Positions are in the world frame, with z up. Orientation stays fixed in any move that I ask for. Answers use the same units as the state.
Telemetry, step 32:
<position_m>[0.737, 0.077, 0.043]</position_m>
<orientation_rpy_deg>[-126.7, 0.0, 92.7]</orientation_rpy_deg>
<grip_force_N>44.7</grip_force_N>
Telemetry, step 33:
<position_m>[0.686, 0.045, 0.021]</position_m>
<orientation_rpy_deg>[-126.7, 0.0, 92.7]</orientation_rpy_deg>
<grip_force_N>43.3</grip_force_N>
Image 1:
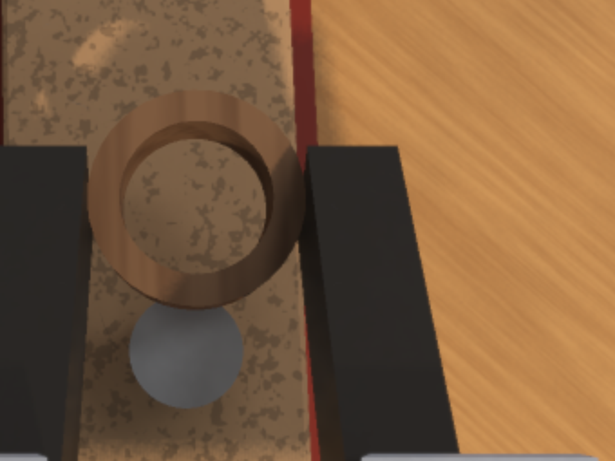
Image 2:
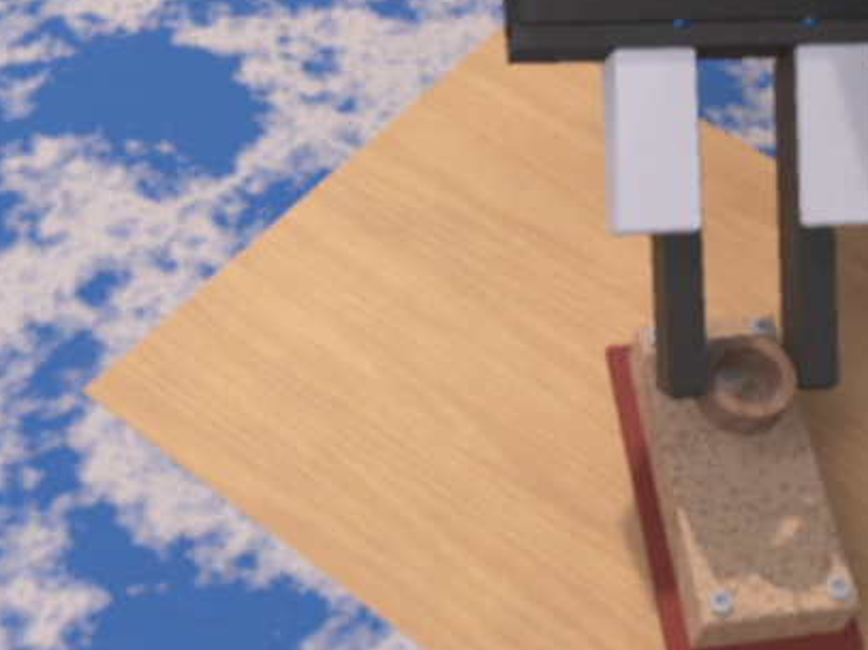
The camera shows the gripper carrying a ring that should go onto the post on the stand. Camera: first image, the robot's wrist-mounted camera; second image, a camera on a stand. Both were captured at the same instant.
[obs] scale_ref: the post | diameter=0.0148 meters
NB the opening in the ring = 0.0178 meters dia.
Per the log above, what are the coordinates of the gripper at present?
[0.686, 0.045, 0.021]

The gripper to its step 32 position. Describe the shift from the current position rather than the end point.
[0.051, 0.032, 0.022]
